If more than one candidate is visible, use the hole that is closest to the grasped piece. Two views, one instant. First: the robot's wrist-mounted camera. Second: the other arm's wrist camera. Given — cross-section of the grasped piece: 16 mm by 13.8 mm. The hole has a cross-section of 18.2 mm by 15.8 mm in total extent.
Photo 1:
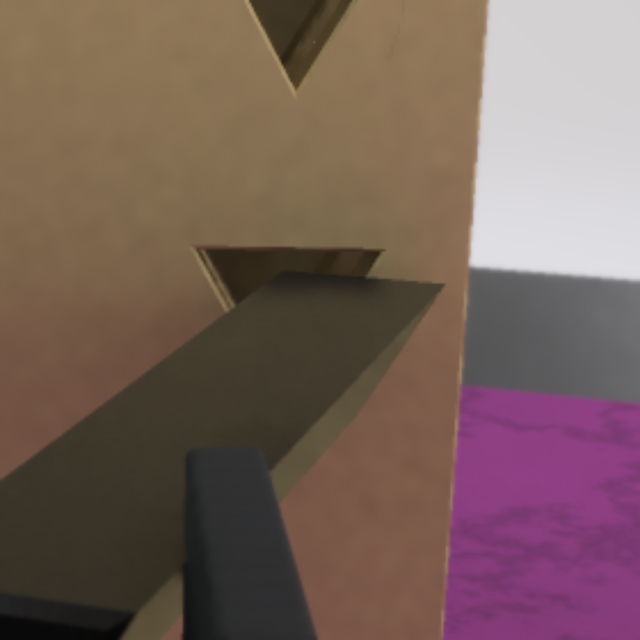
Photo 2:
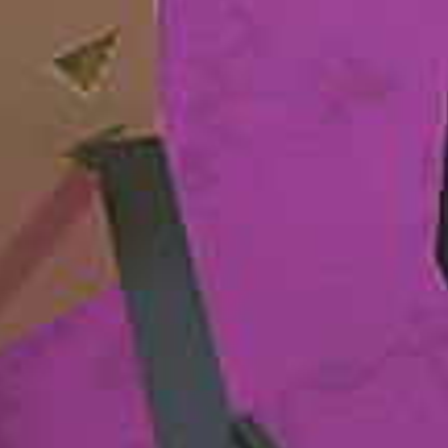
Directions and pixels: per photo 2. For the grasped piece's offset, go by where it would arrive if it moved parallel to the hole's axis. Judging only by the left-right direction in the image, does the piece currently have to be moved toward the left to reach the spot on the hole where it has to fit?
Yes
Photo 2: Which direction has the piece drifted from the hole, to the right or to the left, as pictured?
It has drifted to the right.
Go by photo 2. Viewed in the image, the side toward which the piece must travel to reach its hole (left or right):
Left
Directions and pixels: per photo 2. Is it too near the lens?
No
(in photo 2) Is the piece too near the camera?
No
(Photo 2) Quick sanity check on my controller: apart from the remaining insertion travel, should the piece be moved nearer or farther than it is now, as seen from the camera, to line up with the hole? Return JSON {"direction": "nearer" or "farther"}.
{"direction": "nearer"}
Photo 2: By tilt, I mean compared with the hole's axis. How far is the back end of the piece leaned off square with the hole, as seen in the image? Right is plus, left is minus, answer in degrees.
-21°
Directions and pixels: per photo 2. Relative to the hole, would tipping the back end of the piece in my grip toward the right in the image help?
Yes
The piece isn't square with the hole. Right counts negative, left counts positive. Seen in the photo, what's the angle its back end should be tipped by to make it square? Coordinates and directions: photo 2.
-21°
